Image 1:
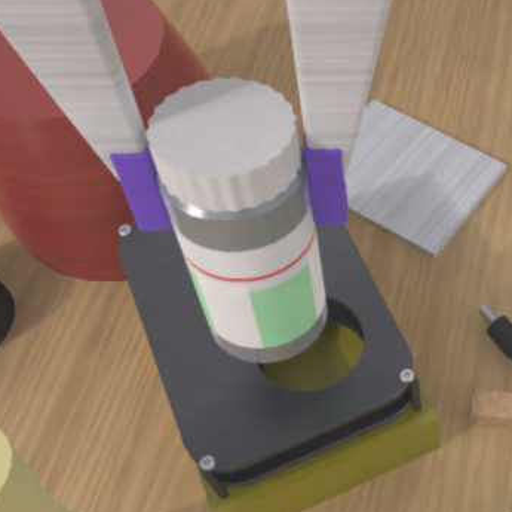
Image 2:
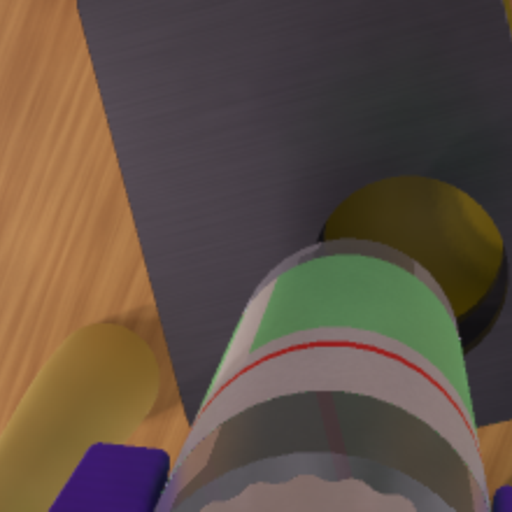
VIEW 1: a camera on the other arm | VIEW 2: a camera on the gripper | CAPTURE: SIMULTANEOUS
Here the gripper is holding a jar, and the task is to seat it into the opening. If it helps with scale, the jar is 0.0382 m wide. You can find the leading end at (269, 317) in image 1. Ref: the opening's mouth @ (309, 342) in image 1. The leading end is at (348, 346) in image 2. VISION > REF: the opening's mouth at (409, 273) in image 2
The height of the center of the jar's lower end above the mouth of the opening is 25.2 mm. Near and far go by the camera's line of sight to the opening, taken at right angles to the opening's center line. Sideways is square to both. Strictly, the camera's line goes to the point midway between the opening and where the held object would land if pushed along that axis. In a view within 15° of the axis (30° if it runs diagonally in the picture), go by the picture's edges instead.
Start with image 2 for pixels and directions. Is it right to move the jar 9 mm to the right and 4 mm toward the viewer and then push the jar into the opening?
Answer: No. Tilt the jar's rear end 3° to the left and 4° away from the viewer, pivoting on its leading end. Then make that move, and push it straight in.
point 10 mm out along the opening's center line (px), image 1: (304, 328)
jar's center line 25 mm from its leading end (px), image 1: (258, 270)
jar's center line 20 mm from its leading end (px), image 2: (342, 402)
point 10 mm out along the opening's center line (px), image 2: (407, 294)
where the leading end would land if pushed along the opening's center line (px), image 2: (363, 286)
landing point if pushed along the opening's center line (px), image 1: (284, 353)
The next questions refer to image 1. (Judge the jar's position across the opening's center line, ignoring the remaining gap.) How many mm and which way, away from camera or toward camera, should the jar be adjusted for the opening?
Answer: 1 mm away from the camera.
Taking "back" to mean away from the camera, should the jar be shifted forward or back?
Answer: back
